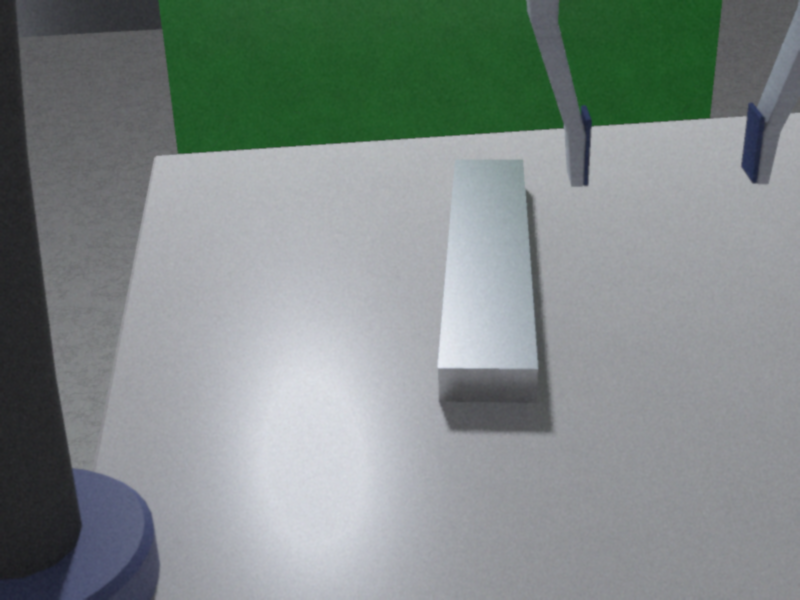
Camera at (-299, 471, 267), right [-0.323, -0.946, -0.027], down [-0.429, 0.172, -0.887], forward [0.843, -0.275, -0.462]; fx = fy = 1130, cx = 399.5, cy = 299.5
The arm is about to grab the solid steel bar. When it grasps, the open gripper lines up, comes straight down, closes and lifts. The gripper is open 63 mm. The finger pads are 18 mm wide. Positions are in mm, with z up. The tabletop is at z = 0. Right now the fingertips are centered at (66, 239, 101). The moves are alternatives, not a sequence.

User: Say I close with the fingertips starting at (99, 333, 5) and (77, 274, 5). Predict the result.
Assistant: It swings in the fingers, since they grip too far from its center of mass.

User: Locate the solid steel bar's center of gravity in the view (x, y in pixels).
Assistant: (488, 259)

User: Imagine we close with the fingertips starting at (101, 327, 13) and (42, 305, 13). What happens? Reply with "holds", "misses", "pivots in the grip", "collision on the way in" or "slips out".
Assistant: collision on the way in

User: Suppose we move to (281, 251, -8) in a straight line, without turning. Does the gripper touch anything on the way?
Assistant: Yes
